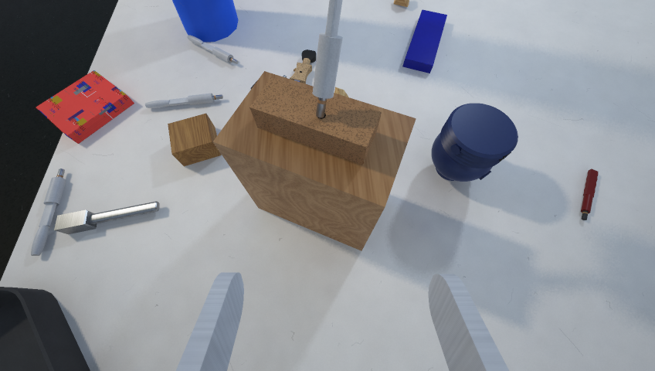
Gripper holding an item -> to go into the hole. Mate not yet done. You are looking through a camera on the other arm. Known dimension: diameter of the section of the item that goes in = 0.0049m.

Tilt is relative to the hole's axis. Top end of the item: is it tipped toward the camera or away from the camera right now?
away
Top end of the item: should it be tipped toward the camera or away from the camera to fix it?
toward
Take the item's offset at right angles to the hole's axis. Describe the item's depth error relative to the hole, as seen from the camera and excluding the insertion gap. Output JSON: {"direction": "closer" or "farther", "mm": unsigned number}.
{"direction": "closer", "mm": 1.7}
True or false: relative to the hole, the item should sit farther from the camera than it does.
True
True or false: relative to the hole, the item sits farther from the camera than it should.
False
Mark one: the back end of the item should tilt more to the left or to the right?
left
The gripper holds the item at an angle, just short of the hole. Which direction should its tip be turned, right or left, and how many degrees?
Right, 10 degrees
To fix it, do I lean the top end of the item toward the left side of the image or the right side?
Left side
